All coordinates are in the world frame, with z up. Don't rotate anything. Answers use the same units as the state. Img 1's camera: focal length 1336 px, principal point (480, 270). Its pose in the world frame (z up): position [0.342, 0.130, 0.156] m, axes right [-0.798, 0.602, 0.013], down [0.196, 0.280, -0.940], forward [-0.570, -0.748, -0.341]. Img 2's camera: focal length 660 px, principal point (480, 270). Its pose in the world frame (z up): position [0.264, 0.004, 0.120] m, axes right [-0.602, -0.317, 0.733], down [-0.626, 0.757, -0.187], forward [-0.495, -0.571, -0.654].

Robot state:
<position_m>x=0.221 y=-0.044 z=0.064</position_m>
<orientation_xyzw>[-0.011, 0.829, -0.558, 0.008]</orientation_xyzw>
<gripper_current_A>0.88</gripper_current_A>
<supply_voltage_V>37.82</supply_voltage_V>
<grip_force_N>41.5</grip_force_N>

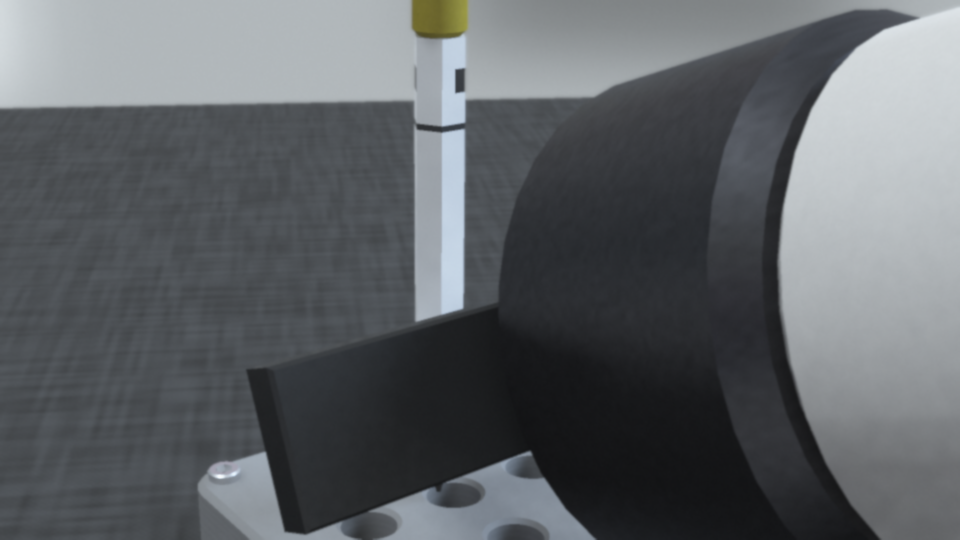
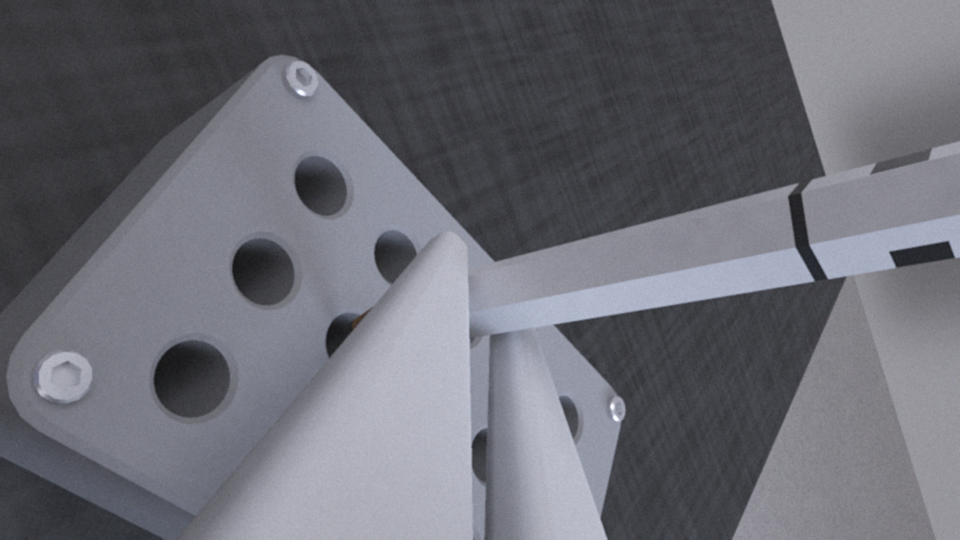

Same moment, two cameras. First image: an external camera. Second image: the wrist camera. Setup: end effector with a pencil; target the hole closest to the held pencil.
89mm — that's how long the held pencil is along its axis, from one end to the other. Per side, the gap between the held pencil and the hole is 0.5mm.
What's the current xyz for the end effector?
x=0.221 y=-0.044 z=0.064

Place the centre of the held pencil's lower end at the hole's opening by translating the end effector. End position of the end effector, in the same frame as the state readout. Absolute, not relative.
x=0.218 y=-0.044 z=0.063
